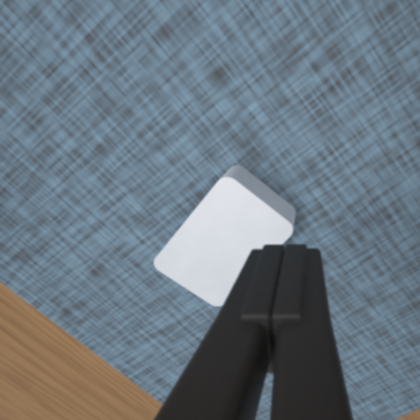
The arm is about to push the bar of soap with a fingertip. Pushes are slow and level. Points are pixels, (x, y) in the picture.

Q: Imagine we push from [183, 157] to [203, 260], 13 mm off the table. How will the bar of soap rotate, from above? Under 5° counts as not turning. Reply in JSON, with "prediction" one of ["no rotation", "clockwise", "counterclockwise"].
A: {"prediction": "counterclockwise"}
